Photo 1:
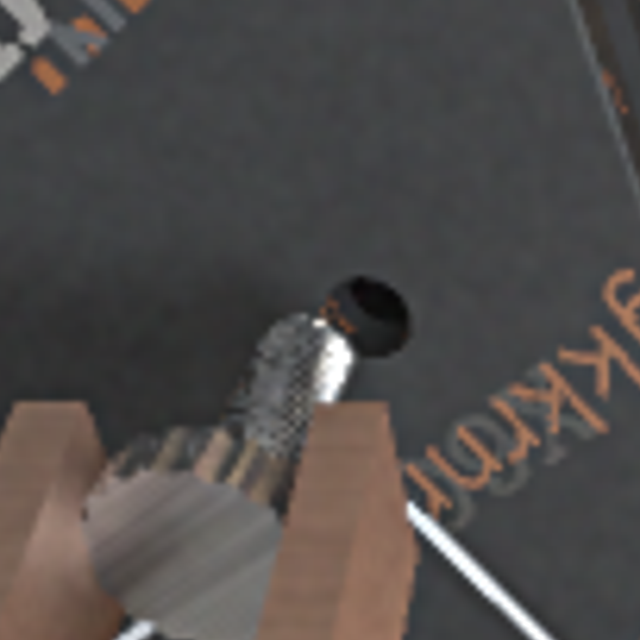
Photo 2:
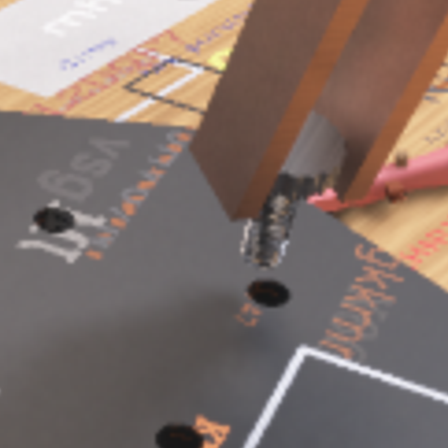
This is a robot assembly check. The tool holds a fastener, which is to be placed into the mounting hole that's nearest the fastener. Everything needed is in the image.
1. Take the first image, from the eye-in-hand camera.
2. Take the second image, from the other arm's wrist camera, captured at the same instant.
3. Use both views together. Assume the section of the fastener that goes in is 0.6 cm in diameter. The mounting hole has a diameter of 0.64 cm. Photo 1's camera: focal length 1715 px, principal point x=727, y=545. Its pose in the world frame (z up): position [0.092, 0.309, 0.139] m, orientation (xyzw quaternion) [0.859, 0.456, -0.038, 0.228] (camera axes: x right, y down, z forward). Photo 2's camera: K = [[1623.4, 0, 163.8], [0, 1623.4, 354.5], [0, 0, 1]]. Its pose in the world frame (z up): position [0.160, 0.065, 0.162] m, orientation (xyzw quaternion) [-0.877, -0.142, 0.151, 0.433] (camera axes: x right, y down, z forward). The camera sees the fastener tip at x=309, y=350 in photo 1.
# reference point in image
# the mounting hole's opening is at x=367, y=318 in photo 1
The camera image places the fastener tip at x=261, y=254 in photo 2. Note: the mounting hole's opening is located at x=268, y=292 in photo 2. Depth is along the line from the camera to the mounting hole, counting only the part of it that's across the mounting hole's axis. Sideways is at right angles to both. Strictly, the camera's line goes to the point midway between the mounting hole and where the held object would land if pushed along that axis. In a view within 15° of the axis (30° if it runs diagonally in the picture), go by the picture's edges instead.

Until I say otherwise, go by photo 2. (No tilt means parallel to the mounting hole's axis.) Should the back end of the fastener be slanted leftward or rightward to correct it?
It should be slanted leftward.
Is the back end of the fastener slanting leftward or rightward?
It slants rightward.
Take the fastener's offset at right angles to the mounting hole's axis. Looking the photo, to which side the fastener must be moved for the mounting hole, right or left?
Right
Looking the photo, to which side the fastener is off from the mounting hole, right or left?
Left
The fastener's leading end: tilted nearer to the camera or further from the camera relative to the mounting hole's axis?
Further
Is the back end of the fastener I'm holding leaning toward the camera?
Yes.
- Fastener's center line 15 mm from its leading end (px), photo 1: x=236, y=491
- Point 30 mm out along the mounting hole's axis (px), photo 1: x=218, y=553
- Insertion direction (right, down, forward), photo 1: [0.11, -0.56, 0.82]
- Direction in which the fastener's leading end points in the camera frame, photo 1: [0.12, -0.66, 0.74]
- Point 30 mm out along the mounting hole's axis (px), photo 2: x=301, y=118
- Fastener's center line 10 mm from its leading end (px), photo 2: x=275, y=203
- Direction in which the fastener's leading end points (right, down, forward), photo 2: [-0.16, 0.65, 0.74]
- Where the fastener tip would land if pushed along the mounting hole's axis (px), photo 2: x=254, y=292
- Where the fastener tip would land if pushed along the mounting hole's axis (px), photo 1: x=340, y=305
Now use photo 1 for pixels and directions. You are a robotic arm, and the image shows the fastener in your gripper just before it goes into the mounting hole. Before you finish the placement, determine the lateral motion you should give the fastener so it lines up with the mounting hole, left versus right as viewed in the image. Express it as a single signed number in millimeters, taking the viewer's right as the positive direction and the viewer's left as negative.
+2.1 mm
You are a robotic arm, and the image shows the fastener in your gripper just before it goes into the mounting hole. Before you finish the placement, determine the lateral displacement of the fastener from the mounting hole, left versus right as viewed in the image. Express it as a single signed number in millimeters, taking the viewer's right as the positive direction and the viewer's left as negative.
-2.1 mm
